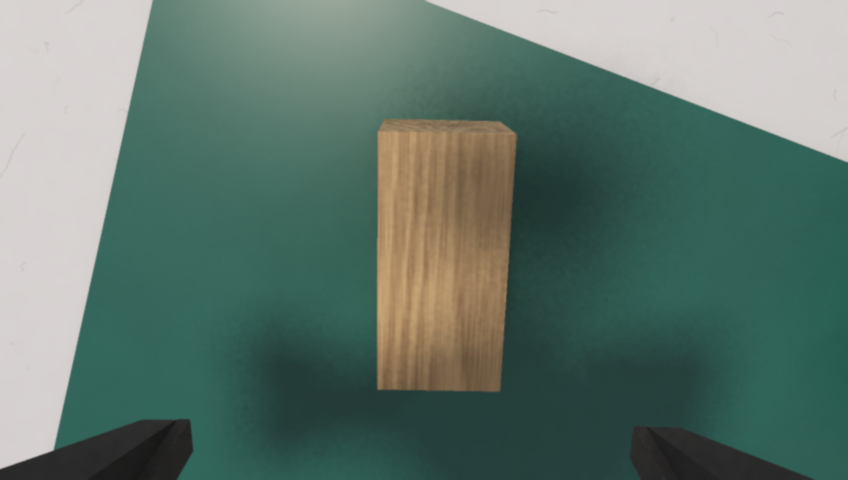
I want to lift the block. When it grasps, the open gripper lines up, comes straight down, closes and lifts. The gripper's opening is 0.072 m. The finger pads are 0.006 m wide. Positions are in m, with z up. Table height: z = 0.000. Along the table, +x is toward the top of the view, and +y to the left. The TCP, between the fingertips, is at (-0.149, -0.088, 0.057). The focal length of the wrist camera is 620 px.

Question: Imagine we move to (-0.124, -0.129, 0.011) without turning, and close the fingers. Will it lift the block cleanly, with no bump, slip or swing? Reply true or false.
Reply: false
